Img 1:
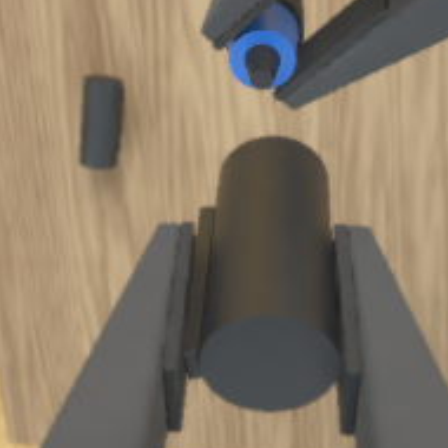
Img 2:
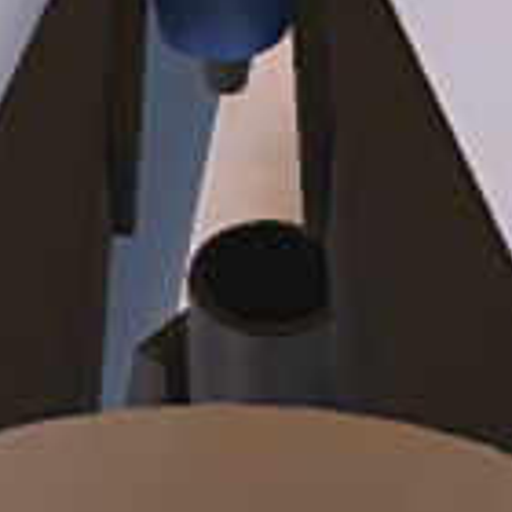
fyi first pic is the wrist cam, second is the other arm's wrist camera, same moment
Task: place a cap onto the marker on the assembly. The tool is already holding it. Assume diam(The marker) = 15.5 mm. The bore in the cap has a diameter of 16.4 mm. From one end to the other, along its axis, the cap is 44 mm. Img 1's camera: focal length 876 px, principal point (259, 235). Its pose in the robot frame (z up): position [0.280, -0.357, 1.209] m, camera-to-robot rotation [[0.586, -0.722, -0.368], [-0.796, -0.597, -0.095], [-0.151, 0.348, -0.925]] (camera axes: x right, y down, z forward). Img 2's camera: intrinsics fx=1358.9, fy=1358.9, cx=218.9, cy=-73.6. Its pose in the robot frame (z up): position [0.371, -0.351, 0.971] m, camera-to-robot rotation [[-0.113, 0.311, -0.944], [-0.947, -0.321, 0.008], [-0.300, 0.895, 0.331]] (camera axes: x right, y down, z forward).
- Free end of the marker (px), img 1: (261, 80)
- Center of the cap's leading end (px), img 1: (273, 181)
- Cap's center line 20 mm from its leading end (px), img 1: (271, 253)
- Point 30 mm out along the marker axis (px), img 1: (259, 169)
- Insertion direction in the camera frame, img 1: [0.02, -0.66, 0.75]
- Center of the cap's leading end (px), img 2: (270, 273)
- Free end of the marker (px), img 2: (226, 82)
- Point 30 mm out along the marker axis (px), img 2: (235, 287)
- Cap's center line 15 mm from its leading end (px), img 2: (268, 364)
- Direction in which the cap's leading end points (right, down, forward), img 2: [0.00, -0.88, -0.48]
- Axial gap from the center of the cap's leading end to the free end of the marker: 2.9 cm
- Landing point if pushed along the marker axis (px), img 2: (265, 76)
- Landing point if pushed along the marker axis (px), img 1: (273, 95)

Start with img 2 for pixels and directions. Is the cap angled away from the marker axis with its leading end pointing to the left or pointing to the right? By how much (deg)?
Right, 2 degrees

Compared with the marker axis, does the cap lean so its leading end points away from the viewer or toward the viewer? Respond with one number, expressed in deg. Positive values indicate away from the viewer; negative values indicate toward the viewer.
1

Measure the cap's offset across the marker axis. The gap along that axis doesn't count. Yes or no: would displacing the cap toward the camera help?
Yes

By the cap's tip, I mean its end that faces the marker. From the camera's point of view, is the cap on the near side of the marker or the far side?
The far side.
